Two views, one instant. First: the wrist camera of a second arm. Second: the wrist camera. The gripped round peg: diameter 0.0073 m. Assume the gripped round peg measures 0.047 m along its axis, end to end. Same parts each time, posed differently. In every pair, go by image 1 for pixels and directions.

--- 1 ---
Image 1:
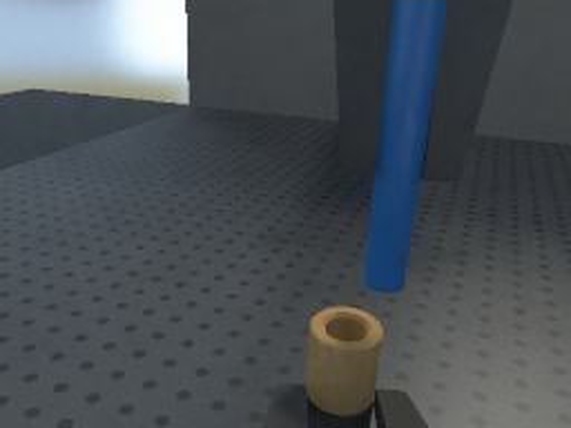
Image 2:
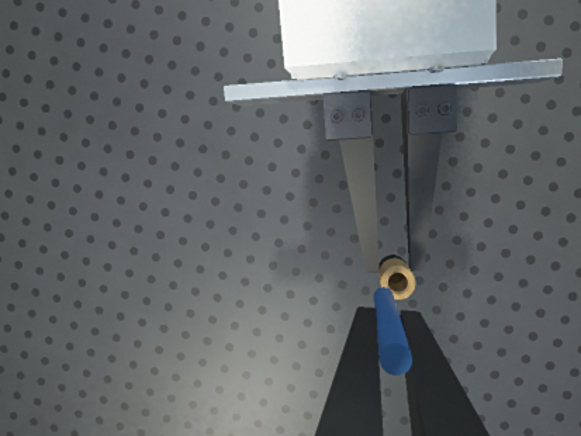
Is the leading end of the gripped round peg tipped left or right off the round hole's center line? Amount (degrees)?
0 degrees
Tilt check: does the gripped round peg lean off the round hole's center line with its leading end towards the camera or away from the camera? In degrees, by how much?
0 degrees

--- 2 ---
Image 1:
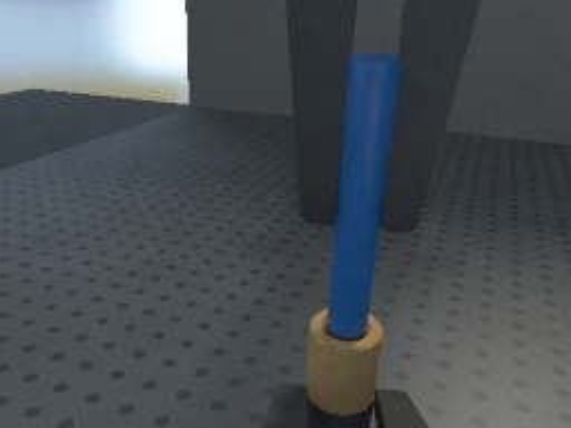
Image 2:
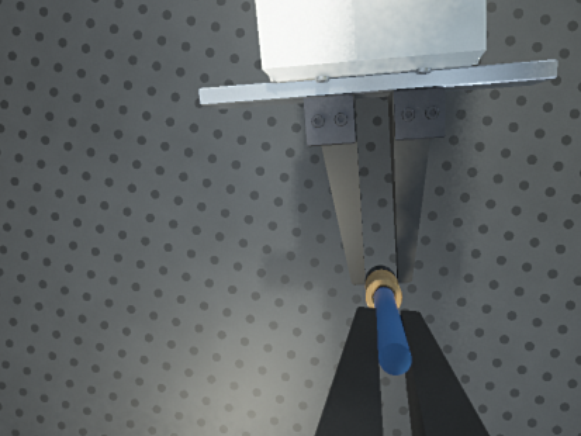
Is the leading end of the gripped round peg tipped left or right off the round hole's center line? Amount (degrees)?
0 degrees
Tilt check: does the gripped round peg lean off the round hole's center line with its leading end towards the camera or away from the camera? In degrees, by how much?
0 degrees

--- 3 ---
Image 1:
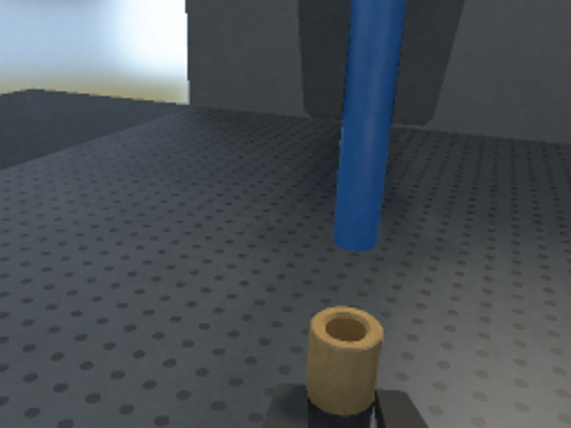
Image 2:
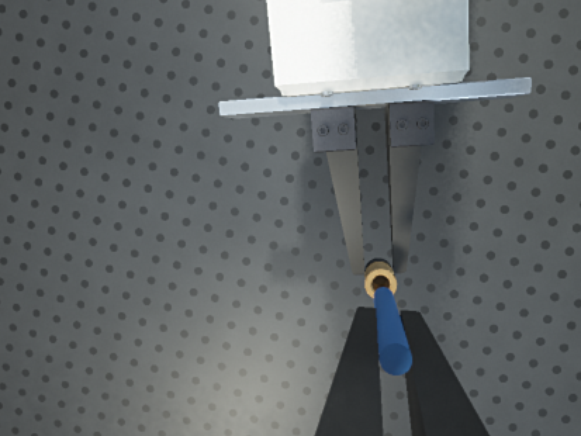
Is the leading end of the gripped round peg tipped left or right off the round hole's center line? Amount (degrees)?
0 degrees
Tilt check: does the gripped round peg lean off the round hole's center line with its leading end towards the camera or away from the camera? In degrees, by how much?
0 degrees

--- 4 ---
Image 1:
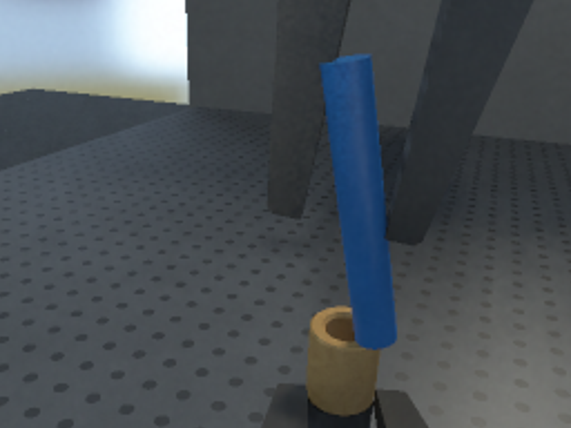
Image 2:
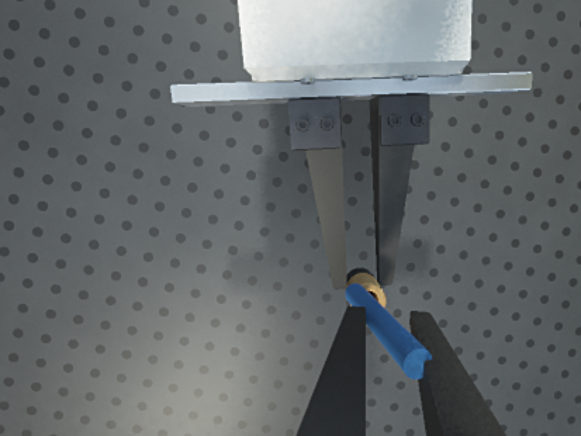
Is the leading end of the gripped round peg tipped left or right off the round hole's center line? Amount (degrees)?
right, 11 degrees
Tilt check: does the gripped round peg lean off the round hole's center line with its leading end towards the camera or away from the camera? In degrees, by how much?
towards, 1 degree
